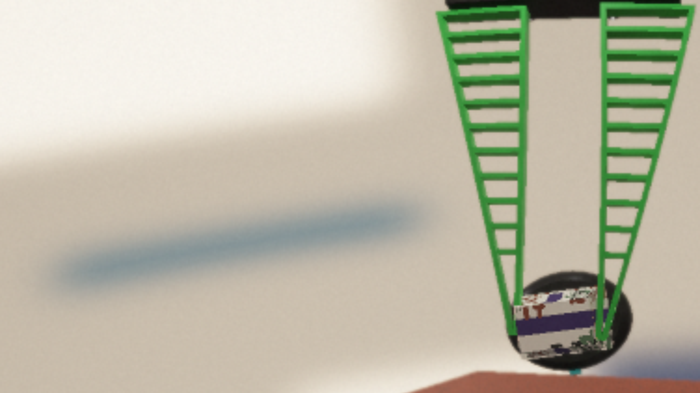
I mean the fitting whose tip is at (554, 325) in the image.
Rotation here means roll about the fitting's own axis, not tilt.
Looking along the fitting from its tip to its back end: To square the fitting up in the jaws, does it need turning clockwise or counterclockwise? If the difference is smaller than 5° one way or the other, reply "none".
clockwise
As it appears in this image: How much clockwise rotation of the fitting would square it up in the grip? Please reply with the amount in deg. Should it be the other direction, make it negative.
10
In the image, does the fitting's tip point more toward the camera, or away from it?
toward
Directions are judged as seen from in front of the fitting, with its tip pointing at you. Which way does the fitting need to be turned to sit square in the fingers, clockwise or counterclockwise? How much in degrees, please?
10° clockwise
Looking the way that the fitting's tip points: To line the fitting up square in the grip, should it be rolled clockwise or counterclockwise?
counterclockwise
